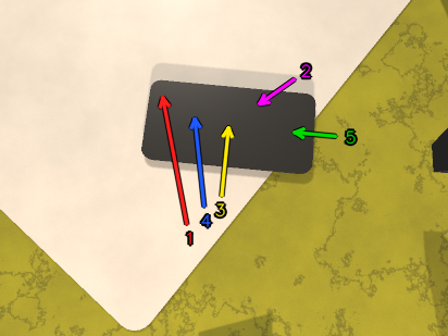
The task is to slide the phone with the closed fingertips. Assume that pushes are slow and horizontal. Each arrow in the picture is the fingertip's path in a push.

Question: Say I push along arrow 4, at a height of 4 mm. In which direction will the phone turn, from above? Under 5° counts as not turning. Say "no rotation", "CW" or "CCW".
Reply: CW
